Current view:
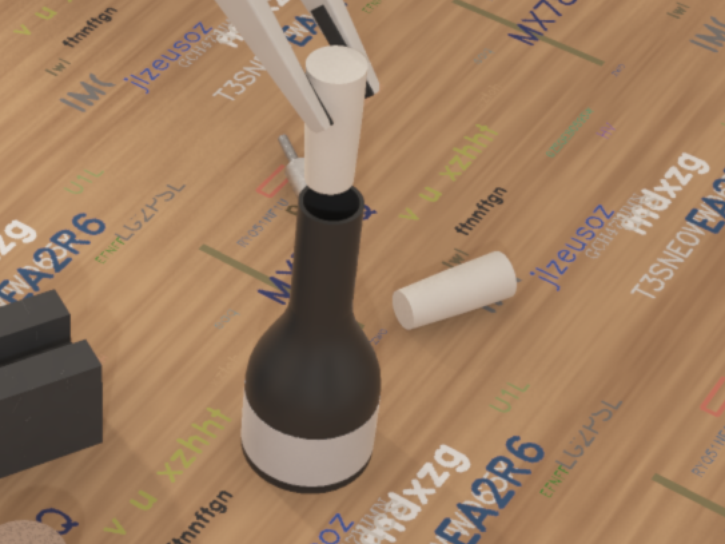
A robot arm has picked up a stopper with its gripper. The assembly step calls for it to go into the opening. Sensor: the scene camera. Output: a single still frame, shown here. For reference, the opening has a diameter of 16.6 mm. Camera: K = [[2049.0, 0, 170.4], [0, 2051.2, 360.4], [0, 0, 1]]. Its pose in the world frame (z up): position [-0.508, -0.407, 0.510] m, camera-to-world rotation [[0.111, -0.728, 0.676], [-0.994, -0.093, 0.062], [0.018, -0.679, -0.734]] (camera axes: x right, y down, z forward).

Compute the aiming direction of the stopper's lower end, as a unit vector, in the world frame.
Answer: [-0.02, -0.03, -1.00]

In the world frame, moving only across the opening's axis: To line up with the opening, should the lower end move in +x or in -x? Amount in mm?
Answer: 0.5 mm -x

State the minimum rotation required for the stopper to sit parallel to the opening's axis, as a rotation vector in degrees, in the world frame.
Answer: [1, -1, 0]

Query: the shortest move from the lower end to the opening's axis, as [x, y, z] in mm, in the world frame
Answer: [-0.5, -1.3, 0.0]

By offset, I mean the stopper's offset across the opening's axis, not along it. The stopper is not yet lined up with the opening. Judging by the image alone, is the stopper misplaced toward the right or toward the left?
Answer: Toward the left

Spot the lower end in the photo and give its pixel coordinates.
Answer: (329, 178)

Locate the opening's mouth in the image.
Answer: (331, 201)

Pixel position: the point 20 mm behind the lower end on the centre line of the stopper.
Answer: (332, 123)

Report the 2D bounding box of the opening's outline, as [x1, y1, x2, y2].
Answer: [302, 182, 359, 221]

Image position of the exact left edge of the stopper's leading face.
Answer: (304, 176)

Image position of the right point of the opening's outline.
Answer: (359, 204)

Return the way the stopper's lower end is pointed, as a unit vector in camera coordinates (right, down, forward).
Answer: [0.00, 0.70, 0.72]

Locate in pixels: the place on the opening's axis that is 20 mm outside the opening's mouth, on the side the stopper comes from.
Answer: (336, 149)

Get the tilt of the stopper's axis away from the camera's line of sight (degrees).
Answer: 49

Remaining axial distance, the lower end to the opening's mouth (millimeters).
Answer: 8.5 mm

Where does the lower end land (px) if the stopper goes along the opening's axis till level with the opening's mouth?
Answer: (327, 199)

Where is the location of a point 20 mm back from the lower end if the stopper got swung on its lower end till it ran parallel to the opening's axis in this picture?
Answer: (334, 124)

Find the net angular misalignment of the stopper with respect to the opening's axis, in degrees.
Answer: 2
